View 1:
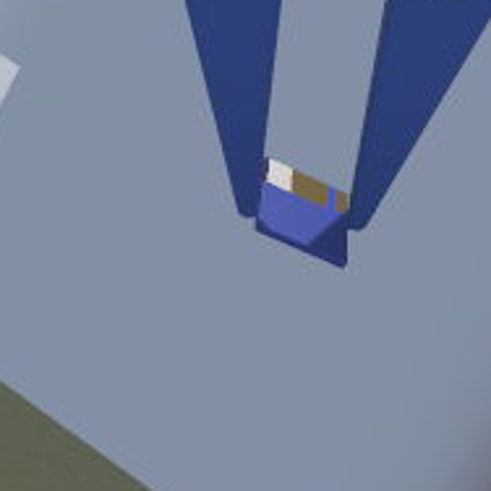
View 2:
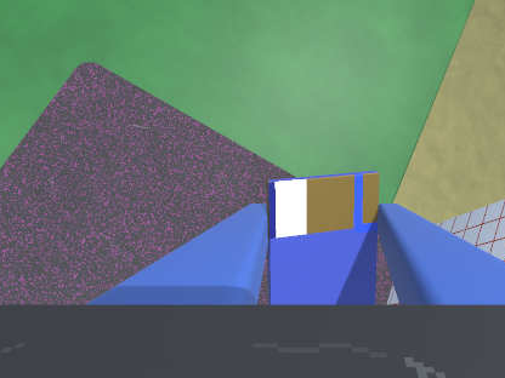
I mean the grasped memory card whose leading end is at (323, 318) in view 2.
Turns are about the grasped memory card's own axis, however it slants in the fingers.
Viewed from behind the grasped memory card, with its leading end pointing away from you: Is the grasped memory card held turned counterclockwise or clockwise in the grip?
Counterclockwise
